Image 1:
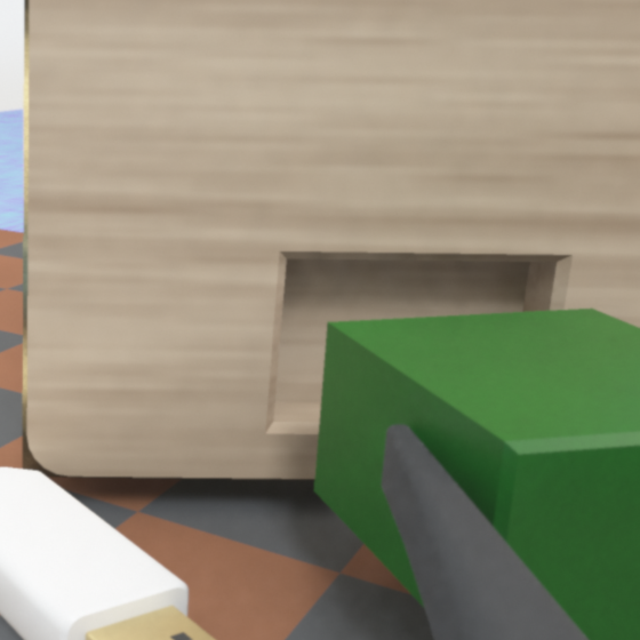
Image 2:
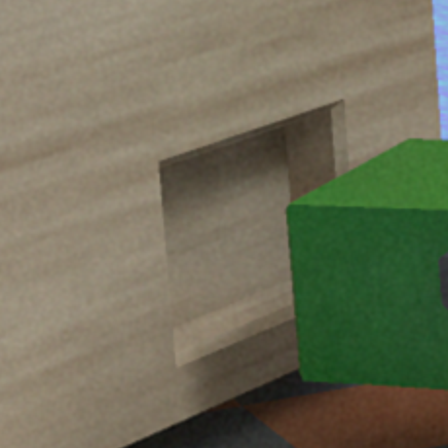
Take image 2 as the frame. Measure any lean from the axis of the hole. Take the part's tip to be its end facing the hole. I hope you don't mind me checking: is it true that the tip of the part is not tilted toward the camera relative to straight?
No
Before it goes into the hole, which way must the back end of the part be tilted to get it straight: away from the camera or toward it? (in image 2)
The back end must be tilted 9° toward the camera.
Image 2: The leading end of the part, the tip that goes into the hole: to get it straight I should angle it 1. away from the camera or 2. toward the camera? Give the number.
1
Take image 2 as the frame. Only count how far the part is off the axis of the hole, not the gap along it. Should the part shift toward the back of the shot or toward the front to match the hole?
Toward the front
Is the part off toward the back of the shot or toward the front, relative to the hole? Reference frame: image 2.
Toward the back
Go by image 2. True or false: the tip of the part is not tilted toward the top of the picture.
True
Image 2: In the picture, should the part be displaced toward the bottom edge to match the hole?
No
